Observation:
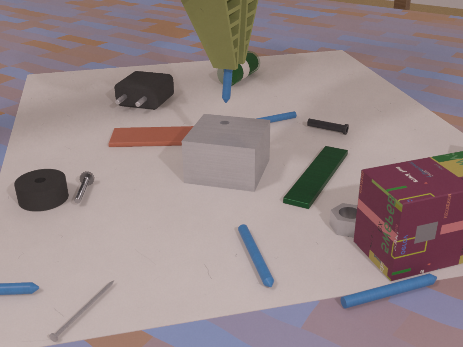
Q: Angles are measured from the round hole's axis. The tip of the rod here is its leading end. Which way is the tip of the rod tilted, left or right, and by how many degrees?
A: Left, 5 degrees
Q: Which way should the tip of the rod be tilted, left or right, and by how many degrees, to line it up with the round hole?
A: Right, 5 degrees
